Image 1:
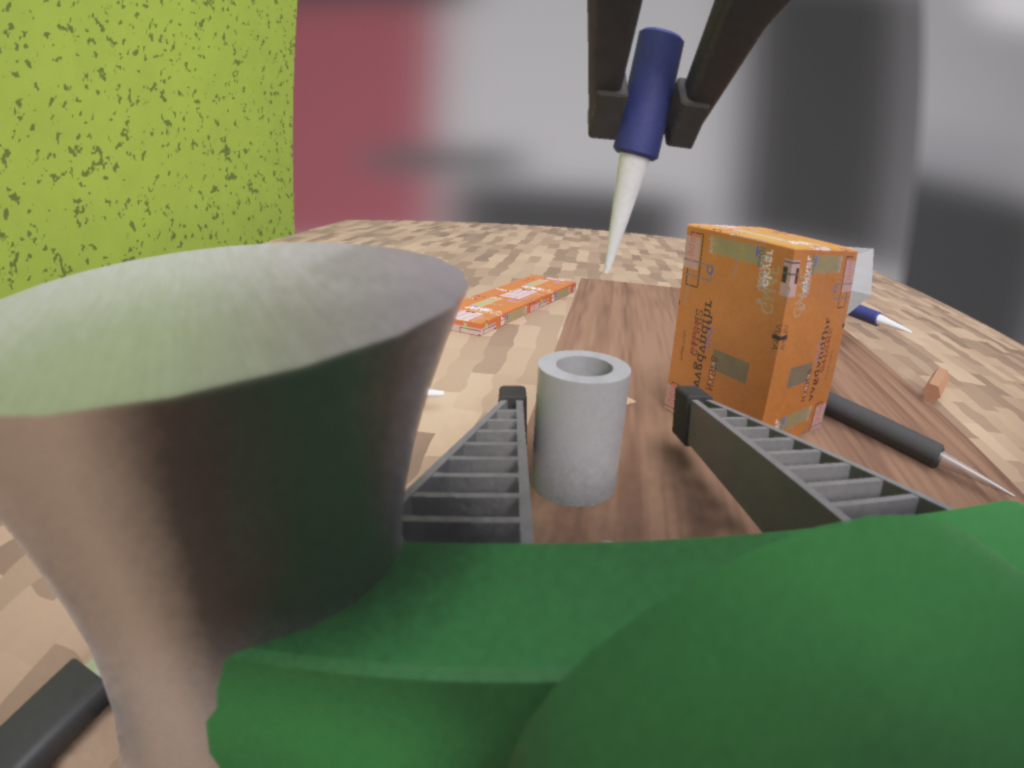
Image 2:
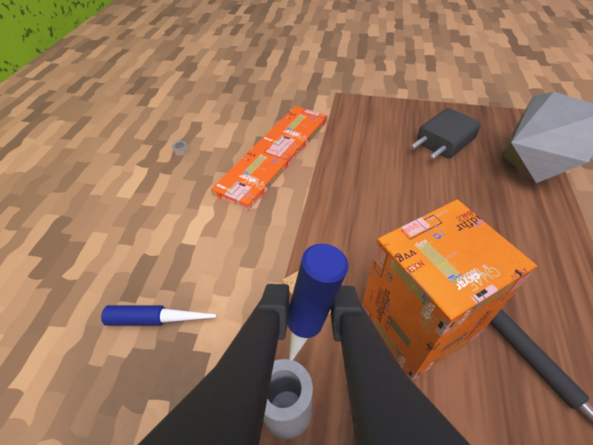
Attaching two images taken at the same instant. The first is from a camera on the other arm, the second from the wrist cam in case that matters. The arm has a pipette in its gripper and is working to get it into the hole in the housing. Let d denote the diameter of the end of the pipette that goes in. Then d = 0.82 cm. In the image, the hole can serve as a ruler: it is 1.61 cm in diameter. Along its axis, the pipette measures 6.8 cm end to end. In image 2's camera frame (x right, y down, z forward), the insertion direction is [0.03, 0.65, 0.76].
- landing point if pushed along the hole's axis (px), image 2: [293, 379]
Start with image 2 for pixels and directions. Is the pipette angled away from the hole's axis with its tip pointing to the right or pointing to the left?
left
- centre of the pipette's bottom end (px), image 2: [291, 358]
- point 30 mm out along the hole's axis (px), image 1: [593, 258]
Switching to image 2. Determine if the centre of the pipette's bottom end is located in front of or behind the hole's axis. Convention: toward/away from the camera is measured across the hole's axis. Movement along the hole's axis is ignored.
behind
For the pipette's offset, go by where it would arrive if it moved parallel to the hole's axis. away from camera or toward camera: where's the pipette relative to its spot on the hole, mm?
away from camera, 3.1 mm
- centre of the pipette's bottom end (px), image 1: [606, 272]
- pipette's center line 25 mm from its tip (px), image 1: [628, 183]
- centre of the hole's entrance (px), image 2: [283, 388]
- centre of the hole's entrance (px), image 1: [584, 365]
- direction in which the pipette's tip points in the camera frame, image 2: [-0.14, 0.65, 0.75]
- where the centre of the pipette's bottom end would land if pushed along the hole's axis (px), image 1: [598, 361]
